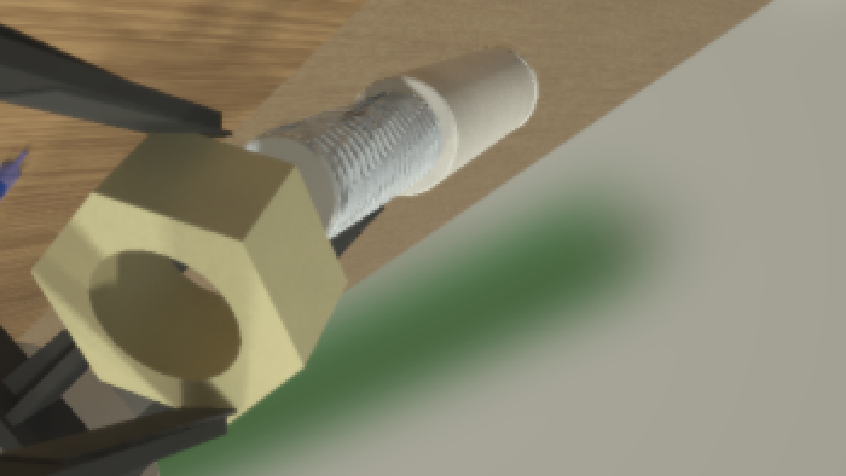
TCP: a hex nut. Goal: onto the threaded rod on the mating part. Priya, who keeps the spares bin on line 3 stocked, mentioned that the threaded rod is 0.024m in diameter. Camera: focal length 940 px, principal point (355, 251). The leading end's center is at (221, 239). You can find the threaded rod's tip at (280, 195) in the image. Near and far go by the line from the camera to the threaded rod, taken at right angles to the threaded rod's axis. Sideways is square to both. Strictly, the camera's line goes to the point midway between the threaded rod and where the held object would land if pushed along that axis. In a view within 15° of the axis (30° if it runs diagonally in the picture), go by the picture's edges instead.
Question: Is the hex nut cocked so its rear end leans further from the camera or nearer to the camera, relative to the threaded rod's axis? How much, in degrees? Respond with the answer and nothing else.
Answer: 8 deg further
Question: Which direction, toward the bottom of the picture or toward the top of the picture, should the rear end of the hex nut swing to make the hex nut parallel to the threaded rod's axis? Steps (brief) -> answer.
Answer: Leading end at (221, 239)
20 mm back along its center line: (165, 316)
If it were straight, that would be at (153, 274)
The difference has a component of 43.3 px toward the bottom of the picture
At about 6.83 px/mm, that's 43.3 / 6.83 = 6.3 mm
Its rear end leans asin(6.3 / 20) = 18° that way, so its leading end points toward the top of the picture
So: Up
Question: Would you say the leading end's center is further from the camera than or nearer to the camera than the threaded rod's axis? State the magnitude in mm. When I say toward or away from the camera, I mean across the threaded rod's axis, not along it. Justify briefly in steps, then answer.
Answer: Leading end at (221, 239), threaded rod at (280, 195)
Gap along the axis ≈ 22.7 mm
Pushed straight on, it lands at (281, 208)
Its miss has a component of 4.9 px further from the camera
Scale that way ≈ 4.73 px/mm
Offset = 4.9 / 4.73 = 1.0 mm
So: 1.0 mm further
